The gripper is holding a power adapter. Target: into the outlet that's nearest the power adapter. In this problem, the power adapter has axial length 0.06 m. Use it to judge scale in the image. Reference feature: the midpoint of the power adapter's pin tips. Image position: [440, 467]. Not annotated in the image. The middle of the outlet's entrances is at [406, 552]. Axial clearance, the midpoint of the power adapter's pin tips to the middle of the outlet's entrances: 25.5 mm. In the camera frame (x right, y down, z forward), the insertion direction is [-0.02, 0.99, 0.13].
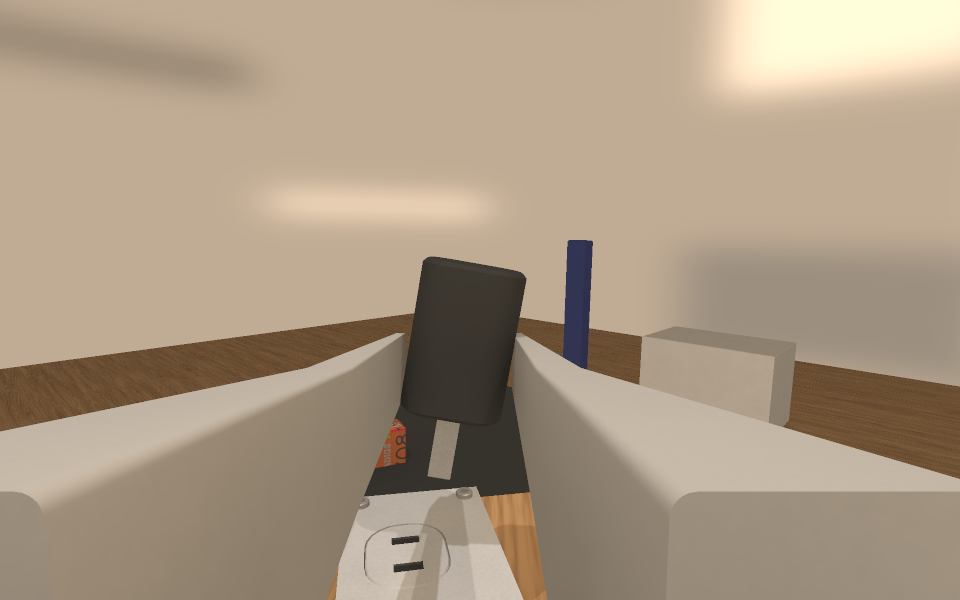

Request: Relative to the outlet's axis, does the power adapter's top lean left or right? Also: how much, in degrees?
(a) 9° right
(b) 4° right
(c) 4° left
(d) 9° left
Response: a
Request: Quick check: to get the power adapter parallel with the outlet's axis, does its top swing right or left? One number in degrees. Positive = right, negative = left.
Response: -9
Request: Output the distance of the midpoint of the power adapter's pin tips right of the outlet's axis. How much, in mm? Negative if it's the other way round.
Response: 9.7
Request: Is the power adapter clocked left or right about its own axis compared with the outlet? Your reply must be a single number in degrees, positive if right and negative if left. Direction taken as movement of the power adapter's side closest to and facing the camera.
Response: -12
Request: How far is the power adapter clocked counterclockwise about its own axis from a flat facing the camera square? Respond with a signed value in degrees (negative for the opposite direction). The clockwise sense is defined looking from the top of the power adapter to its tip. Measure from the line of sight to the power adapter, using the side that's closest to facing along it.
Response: 0
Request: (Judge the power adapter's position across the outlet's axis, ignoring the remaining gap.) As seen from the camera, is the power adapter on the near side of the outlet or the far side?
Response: far
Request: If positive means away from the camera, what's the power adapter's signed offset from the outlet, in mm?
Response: +0.8 mm
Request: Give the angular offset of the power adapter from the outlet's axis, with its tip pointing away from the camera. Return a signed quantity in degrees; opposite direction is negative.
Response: 0
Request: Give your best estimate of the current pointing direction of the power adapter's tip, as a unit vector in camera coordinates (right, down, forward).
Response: [-0.17, 0.98, 0.11]
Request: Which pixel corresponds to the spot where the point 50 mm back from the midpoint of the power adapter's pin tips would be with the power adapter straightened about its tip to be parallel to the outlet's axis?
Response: [441, 296]
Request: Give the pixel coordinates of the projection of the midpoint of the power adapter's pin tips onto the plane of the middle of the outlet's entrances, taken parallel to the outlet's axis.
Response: [439, 549]
